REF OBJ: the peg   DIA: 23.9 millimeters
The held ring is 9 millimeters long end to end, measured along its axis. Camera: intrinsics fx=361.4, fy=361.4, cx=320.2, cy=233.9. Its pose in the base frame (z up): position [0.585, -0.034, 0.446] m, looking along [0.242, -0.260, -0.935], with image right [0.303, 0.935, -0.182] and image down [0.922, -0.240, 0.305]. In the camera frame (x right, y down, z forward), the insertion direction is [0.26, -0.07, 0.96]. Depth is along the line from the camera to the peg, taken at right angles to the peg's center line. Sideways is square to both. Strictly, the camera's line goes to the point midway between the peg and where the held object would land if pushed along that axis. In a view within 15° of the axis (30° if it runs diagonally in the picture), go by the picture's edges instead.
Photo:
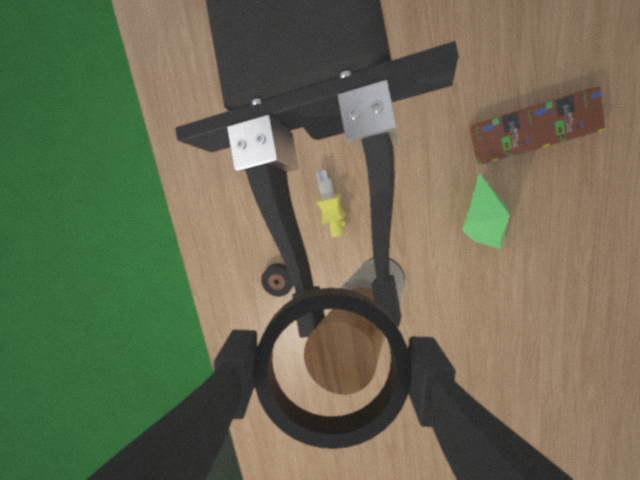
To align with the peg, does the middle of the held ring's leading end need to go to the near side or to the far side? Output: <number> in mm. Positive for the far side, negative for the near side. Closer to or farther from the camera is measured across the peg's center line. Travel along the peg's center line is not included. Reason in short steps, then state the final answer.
Leading end at (331, 359), peg at (339, 358)
Gap along the axis ≈ 11.7 mm
Pushed straight on, it lands at (340, 344)
Its miss has a component of 12.6 px to the near side
Scale that way ≈ 2.93 px/mm
Offset = 12.6 / 2.93 = 4.3 mm
Answer: 4.3
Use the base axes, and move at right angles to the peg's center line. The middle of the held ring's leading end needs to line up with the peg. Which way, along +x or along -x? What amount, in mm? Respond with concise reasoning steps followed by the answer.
Move right ≈ 1.9 mm, along [0.65, 0.74, 0.17]
Move to the far side ≈ 4.3 mm, along [0.72, -0.67, 0.18]
x: 1.9 × 0.65 + 4.3 × 0.72 = 4.3 mm
Answer: +x, 4.3 mm
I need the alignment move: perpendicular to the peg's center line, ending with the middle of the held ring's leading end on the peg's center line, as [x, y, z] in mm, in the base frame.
[4.3, -1.5, 1.1]
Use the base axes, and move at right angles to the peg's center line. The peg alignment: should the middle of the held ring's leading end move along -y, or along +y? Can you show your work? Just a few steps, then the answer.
Move right ≈ 1.9 mm, along [0.65, 0.74, 0.17]
Move to the far side ≈ 4.3 mm, along [0.72, -0.67, 0.18]
y: 1.9 × 0.74 + 4.3 × -0.67 = -1.5 mm
Answer: -y
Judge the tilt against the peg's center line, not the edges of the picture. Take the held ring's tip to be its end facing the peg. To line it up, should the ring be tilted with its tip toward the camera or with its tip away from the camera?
Tilt it 7° with its tip toward the camera.
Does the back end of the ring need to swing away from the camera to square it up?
Yes
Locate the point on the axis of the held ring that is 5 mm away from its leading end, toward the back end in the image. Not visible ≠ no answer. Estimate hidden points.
(331, 366)
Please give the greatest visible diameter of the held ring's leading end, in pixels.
145 px
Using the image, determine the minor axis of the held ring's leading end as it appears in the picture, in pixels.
141 px
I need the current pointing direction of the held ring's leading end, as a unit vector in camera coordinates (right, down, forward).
[0.01, -0.06, 1.00]
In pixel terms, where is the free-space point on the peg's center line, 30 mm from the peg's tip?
(312, 408)
